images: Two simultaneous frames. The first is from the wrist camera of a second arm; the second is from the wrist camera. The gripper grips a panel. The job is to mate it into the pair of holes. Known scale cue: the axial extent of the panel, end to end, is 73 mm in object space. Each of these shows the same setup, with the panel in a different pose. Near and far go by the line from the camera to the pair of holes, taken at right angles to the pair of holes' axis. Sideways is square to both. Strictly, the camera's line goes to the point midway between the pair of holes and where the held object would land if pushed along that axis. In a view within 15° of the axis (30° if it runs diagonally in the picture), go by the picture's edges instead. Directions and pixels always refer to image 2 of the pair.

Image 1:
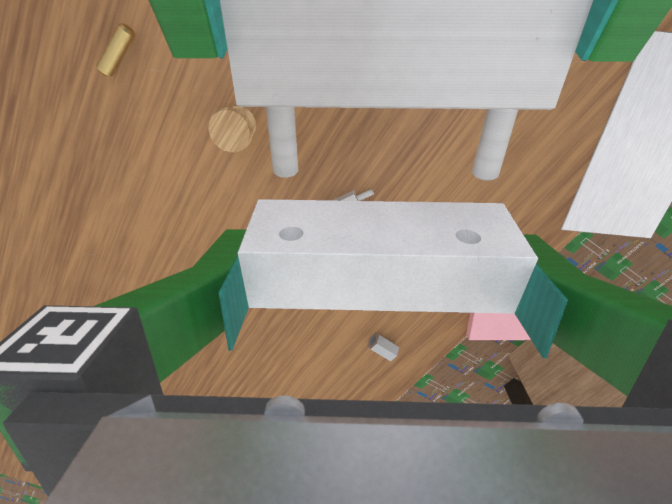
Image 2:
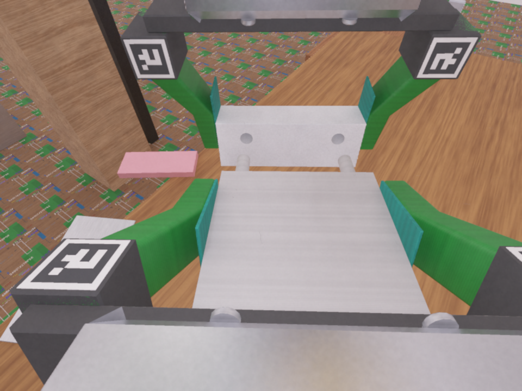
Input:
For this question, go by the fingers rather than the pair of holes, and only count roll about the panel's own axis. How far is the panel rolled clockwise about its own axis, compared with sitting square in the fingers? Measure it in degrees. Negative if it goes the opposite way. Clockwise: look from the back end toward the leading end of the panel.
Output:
0

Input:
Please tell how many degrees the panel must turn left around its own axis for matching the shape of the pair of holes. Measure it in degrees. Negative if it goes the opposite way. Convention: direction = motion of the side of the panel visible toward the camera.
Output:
0

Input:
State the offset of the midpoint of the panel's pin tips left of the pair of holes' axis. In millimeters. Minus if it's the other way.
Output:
0.0

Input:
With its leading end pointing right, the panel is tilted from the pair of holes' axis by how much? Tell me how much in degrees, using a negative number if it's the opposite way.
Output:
0

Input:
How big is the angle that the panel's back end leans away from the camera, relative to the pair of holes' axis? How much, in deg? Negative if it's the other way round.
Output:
0

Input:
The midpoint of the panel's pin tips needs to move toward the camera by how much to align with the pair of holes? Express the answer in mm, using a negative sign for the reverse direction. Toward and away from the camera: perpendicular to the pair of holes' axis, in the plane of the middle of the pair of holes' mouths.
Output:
0.0

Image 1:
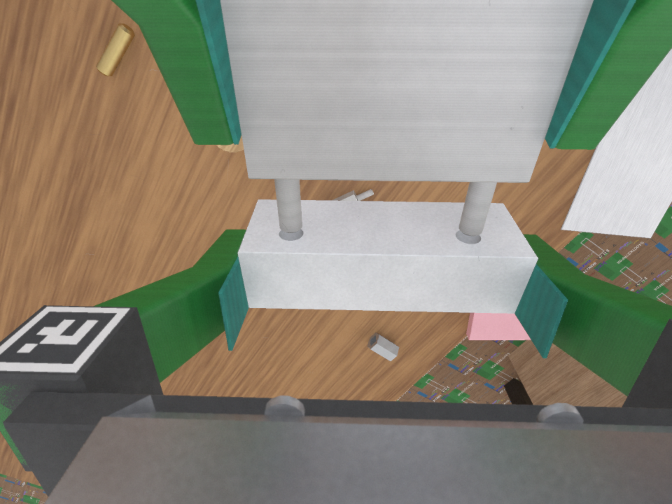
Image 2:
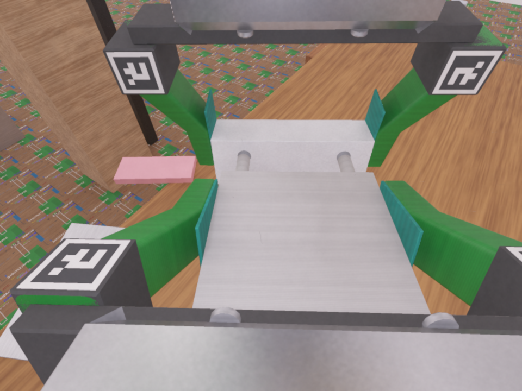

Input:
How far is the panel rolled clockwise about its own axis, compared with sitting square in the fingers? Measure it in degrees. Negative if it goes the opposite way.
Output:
0

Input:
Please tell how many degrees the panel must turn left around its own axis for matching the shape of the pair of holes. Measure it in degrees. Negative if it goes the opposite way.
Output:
0

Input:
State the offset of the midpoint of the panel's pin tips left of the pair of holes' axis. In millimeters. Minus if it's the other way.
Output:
0.1

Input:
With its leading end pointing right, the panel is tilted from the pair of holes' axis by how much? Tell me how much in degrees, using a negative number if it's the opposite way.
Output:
0

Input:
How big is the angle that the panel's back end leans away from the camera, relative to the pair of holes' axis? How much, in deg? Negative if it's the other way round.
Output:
0

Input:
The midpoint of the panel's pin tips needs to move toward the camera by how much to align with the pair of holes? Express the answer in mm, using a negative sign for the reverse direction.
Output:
0.0

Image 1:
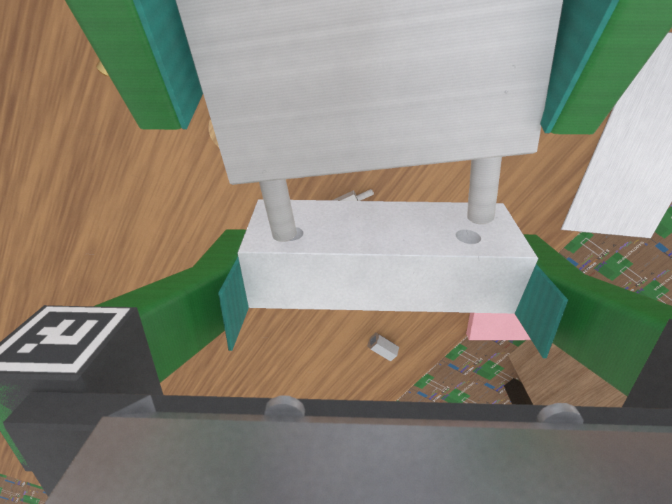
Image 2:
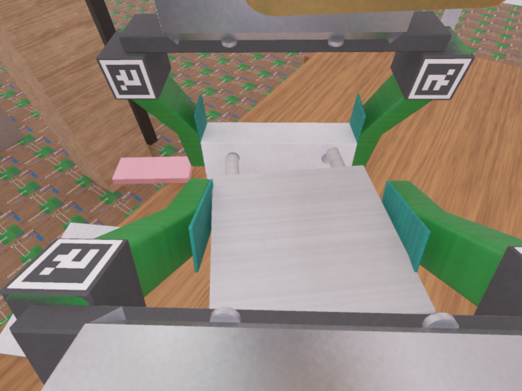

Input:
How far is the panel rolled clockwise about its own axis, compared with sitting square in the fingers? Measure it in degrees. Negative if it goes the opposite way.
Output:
0

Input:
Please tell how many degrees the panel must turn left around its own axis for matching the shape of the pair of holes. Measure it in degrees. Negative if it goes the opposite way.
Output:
0

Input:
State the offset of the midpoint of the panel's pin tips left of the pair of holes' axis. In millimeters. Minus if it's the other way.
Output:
-0.9

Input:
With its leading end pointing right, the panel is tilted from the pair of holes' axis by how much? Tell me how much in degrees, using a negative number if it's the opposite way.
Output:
-7

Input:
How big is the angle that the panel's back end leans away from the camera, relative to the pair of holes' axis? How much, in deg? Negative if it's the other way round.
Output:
5

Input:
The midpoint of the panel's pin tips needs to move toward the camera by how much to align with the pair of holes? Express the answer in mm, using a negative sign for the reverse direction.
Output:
-6.0

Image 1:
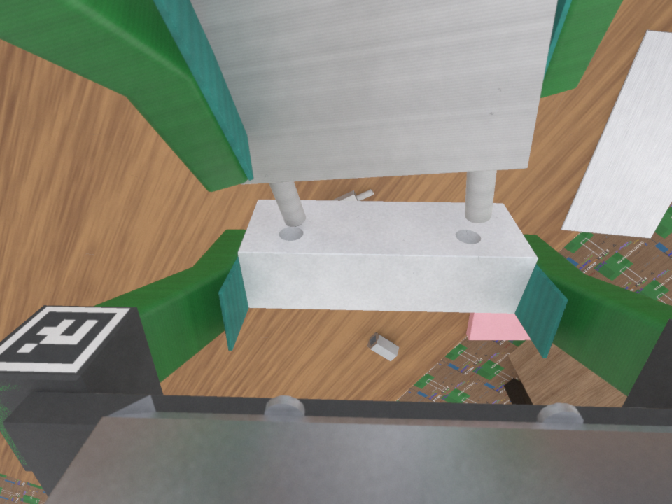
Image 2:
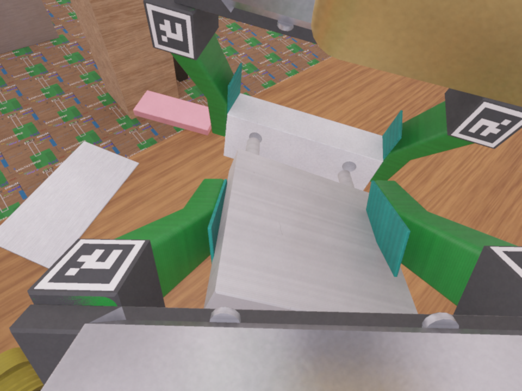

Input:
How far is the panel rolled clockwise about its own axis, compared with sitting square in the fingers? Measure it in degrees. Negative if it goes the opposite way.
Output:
22

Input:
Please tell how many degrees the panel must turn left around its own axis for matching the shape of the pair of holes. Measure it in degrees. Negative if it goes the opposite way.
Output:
11

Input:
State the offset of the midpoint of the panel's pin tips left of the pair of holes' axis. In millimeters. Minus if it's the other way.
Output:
0.0

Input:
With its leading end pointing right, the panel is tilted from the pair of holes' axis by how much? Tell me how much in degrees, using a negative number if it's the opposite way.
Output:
-12

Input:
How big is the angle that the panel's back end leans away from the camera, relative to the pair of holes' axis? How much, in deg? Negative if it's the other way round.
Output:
-7

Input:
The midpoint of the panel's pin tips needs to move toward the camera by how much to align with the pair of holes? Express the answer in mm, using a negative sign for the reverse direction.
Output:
0.0

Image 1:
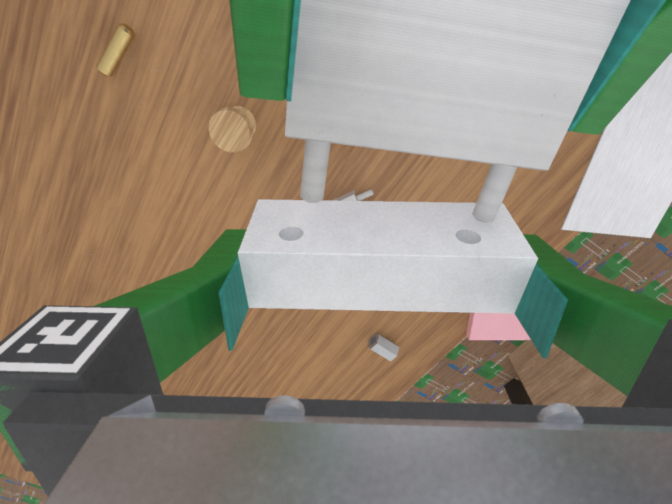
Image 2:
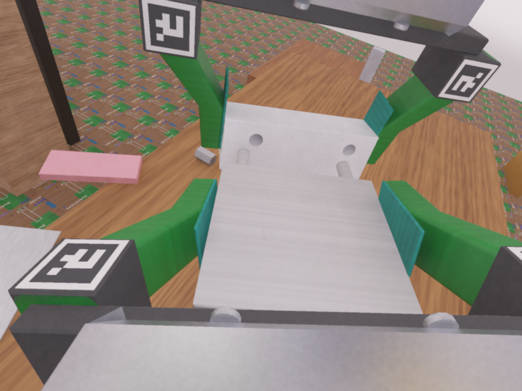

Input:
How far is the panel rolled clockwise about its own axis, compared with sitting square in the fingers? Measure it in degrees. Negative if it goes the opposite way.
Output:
8

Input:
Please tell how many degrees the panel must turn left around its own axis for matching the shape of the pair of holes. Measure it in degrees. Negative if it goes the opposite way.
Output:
-3

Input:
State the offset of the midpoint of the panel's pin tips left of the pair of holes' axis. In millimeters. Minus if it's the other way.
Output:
6.5

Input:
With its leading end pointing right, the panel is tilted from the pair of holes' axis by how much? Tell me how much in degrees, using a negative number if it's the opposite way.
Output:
9

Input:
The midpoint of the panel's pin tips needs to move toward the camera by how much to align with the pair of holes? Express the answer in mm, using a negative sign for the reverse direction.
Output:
0.9
